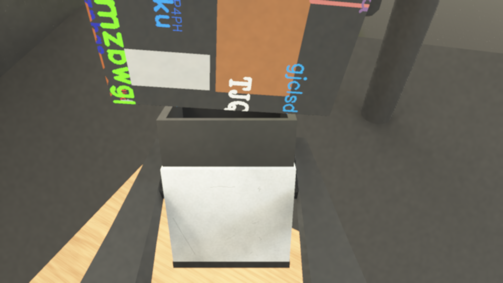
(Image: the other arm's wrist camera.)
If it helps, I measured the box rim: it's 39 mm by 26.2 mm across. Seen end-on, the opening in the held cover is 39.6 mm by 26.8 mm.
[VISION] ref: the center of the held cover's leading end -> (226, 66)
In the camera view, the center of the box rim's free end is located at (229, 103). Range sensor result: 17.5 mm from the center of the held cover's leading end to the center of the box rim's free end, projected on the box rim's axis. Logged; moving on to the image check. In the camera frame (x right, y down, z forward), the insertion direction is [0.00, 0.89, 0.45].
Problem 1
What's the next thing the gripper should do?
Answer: Swing the held cover's back end 4° left and 21° away from the camera, pivoting on its leading end. Shift the held cover 23.2 mm away from the camera. Then push it straight on.
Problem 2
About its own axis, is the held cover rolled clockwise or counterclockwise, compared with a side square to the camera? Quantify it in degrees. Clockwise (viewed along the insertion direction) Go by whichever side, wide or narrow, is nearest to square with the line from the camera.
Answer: clockwise, 1°
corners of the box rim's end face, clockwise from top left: (174, 90), (287, 90), (297, 120), (156, 120)
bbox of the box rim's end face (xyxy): [156, 90, 297, 120]
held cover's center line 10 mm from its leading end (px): (228, 25)
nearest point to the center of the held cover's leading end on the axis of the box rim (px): (227, 46)
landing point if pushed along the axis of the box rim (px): (228, 135)
